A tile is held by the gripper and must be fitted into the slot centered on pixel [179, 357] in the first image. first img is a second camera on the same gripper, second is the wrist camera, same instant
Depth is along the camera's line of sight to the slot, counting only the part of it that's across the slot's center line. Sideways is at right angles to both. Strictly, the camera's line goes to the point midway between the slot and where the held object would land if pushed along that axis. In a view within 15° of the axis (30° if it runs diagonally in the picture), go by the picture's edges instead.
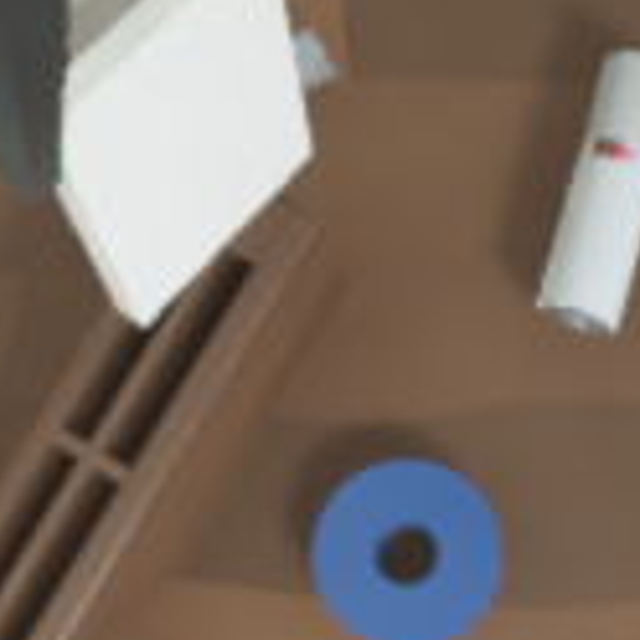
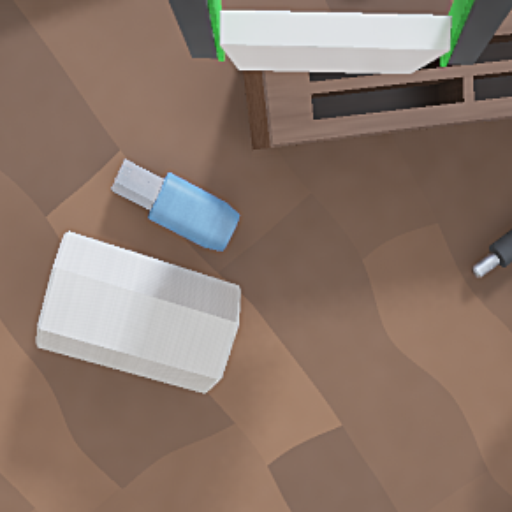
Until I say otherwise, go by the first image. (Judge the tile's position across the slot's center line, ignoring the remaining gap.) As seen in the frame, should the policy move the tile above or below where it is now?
Below
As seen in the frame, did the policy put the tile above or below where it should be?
Above
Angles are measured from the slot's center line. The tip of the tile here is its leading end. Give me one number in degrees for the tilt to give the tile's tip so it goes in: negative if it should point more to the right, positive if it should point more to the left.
-6°
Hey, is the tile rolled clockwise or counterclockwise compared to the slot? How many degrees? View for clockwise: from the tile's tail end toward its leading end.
Clockwise, 8°
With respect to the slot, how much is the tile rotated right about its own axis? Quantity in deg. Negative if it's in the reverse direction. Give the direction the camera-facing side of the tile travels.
-8
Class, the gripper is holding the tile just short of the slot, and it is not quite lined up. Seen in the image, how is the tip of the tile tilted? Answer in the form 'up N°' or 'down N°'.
down 10°
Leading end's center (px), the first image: [217, 229]
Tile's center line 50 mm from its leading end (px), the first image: [164, 70]
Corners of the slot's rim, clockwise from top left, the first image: [226, 248], [256, 263], [130, 470], [101, 452]
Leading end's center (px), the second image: [324, 59]
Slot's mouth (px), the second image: [386, 60]
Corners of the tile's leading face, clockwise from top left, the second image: [239, 44], [411, 48], [409, 74], [239, 70]
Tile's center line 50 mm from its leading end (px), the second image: [332, 37]
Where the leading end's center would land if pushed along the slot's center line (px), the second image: [311, 66]
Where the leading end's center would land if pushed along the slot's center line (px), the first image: [240, 260]
